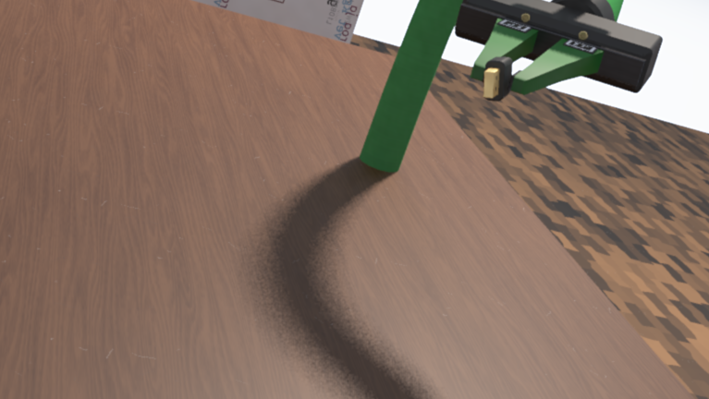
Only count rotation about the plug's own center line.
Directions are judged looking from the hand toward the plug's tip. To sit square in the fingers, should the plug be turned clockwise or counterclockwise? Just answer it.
counterclockwise
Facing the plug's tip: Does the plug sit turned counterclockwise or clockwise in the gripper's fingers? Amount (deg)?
counterclockwise, 13°
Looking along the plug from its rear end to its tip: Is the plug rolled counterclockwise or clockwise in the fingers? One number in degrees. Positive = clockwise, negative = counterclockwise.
13
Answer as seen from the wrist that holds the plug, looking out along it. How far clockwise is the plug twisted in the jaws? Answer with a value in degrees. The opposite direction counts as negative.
13
